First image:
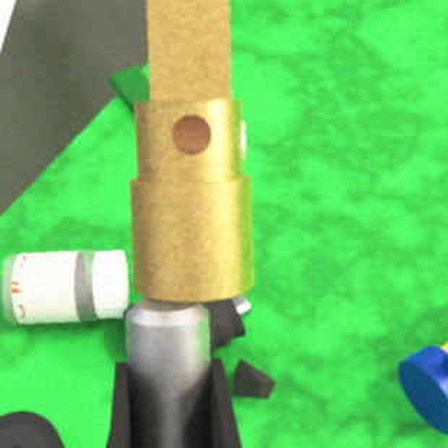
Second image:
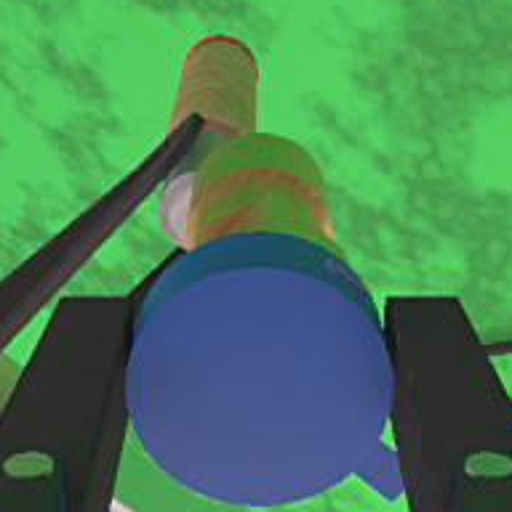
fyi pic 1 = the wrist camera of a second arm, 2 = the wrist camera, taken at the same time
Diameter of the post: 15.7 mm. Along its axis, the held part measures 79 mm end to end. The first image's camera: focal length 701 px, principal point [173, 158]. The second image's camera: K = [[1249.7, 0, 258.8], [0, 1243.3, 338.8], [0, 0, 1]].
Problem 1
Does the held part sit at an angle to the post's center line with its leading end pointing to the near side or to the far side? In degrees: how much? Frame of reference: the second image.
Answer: 0°

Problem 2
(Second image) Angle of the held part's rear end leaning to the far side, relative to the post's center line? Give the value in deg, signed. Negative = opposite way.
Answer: 0

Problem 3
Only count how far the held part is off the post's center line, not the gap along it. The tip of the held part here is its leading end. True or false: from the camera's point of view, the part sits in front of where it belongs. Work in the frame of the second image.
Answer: True
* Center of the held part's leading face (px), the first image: [193, 286]
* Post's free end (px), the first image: [166, 303]
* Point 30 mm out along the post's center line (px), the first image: [161, 144]
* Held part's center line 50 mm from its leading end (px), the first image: [185, 37]
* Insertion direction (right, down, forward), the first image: [0.03, 1.00, 0.07]
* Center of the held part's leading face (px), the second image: [259, 197]
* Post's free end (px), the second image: [200, 215]
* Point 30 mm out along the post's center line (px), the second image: [192, 275]
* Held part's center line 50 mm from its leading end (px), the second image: [259, 302]
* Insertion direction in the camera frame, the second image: [0.00, -0.41, 0.91]
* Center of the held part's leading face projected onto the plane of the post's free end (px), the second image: [259, 196]
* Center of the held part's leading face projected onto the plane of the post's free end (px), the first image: [193, 288]

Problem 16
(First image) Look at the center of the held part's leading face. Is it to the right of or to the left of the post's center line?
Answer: Right
